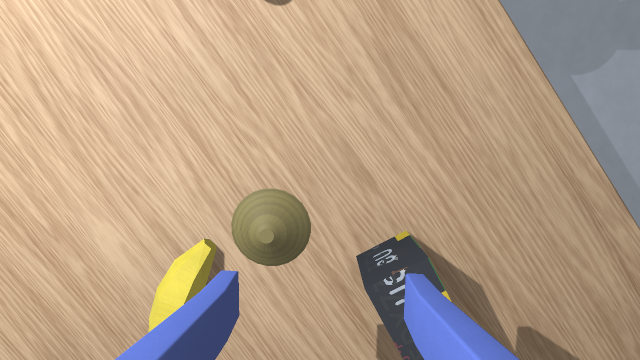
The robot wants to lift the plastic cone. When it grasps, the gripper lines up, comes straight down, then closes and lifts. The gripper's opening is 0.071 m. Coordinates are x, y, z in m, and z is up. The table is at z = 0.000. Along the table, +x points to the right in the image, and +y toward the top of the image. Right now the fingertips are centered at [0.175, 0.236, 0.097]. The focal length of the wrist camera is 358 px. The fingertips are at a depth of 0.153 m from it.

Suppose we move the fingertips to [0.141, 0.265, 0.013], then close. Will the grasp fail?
Yes

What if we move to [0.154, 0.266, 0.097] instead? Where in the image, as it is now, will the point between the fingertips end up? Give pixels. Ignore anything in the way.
[272, 228]

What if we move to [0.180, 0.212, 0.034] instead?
[331, 286]

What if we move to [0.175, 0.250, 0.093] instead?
[321, 260]

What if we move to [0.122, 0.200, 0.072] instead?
[218, 339]

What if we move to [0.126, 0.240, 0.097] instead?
[207, 286]

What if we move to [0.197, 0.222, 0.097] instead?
[372, 326]

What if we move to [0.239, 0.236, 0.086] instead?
[462, 285]
